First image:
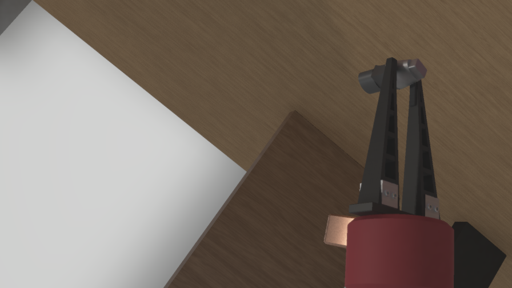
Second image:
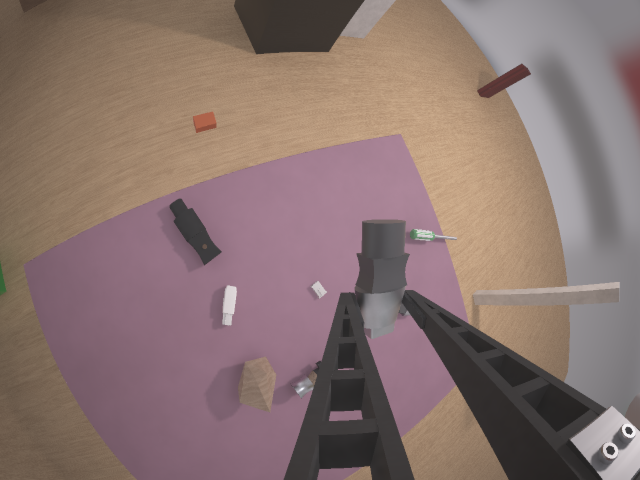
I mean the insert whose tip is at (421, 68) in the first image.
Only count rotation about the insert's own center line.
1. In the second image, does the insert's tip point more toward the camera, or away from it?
Away
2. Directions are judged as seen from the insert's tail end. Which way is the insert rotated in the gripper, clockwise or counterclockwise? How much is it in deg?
Counterclockwise, 25°
